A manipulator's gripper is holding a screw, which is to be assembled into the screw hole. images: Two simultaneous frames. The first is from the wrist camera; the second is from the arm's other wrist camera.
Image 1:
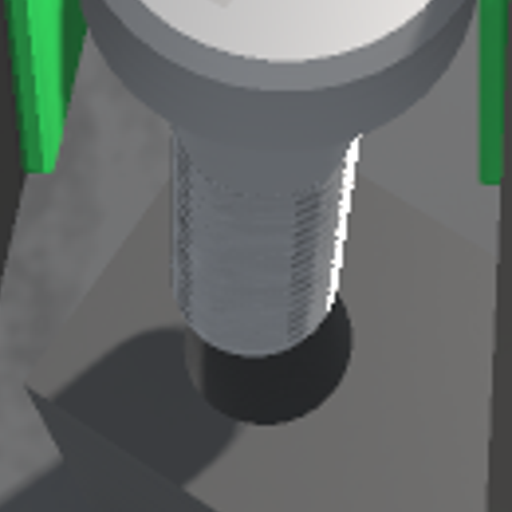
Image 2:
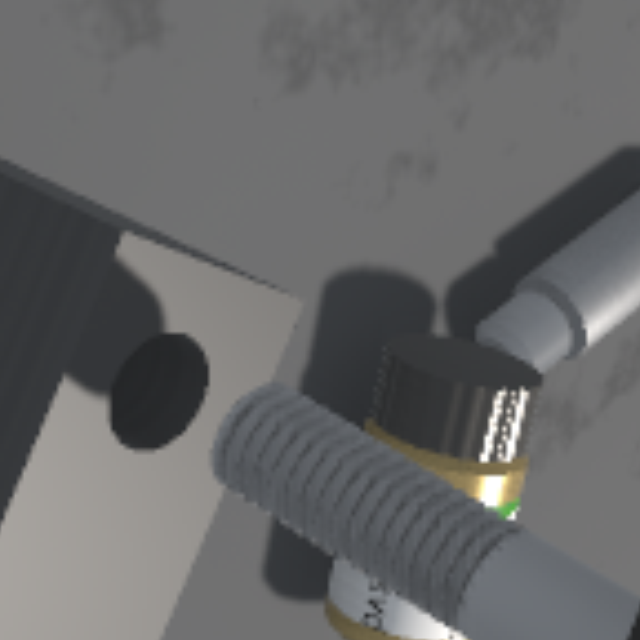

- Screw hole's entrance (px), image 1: (268, 341)
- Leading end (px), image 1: (253, 279)
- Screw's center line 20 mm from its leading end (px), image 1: (261, 176)
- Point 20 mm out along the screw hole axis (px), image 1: (244, 255)
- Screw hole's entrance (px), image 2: (159, 392)
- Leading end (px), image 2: (253, 434)
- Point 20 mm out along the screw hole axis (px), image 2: (306, 468)
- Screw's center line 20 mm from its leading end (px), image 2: (409, 530)
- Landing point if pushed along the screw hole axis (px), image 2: (166, 389)
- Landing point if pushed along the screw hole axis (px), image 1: (267, 330)
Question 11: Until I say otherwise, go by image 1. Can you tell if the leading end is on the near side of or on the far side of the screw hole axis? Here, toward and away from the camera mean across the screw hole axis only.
Far side
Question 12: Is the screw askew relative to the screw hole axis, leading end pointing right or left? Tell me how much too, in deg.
Left, 6.6°
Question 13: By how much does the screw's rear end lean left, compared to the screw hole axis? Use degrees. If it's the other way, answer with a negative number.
-6.6
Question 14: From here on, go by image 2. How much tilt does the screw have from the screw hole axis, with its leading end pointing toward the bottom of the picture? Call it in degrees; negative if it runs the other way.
-3.8
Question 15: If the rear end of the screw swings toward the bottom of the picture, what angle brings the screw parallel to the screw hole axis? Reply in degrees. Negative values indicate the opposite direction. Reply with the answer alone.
-3.8
